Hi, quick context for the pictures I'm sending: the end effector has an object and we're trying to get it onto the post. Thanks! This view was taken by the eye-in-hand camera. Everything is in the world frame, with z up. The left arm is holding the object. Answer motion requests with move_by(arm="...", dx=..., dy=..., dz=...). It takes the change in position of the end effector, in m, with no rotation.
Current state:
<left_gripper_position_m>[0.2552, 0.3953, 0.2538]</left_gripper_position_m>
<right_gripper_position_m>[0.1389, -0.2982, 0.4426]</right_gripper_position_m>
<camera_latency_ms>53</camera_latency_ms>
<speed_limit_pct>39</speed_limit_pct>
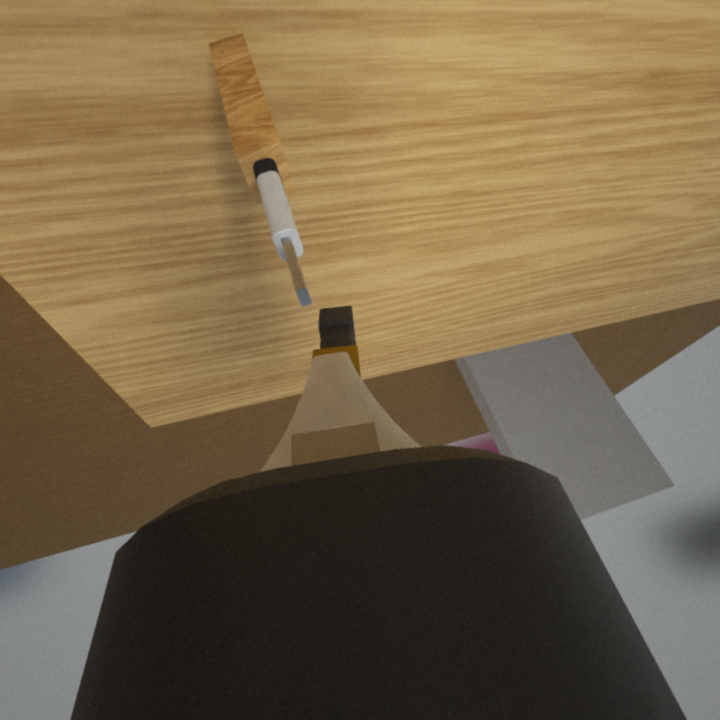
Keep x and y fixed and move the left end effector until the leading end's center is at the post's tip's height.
move_by(arm="left", dx=0.0000, dy=0.0000, dz=-0.0130)
